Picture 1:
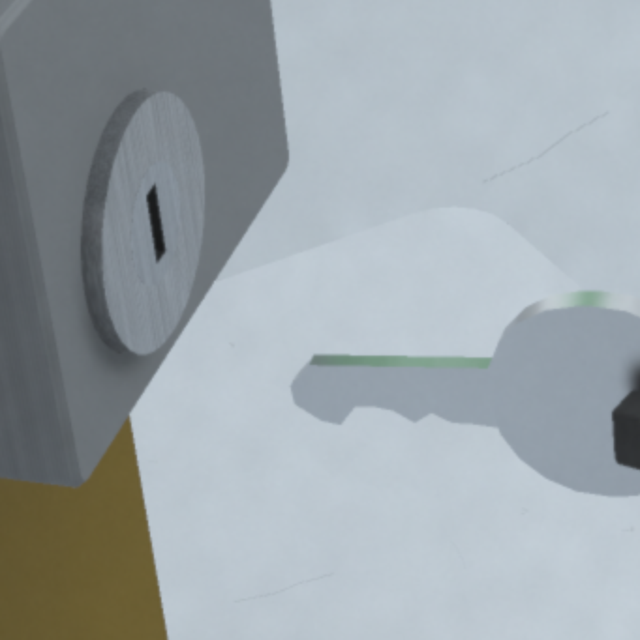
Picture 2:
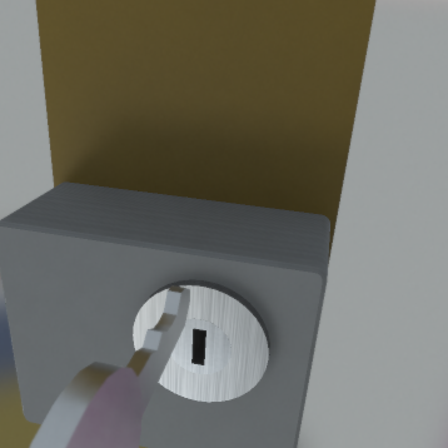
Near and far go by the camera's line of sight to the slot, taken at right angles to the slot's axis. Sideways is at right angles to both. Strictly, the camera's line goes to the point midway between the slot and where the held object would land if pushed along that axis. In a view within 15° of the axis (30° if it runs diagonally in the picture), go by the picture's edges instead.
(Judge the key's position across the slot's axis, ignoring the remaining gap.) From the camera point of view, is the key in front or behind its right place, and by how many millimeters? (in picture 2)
In front, 20.9 mm

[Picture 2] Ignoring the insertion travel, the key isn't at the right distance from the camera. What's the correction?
Move it farther from the camera.

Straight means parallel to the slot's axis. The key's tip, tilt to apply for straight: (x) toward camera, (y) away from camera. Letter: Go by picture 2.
y

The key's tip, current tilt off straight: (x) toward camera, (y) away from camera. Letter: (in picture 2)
x
